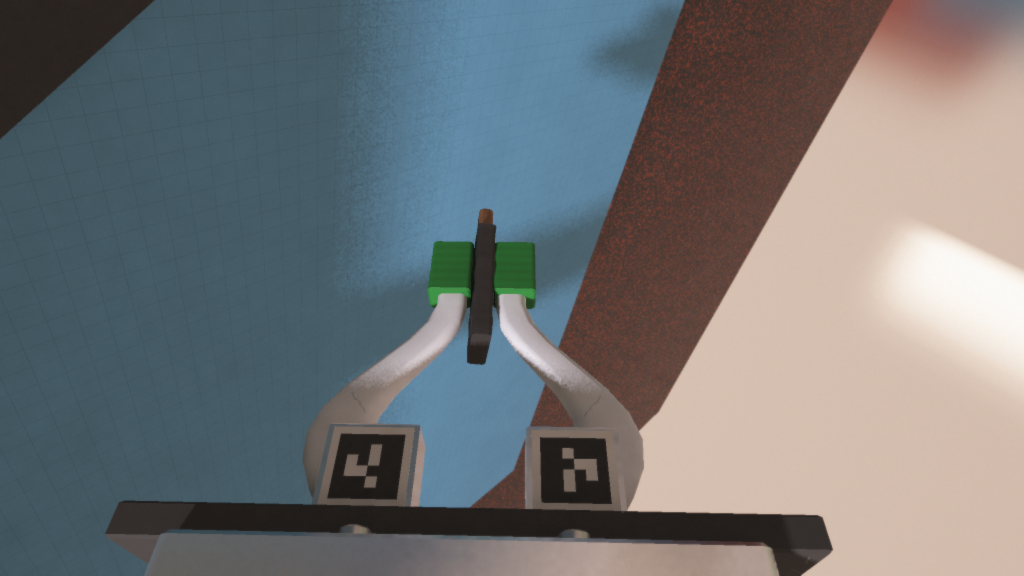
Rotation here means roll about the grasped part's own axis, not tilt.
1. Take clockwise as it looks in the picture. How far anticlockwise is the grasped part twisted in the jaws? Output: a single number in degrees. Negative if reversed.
-8
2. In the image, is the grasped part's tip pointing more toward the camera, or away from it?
Away
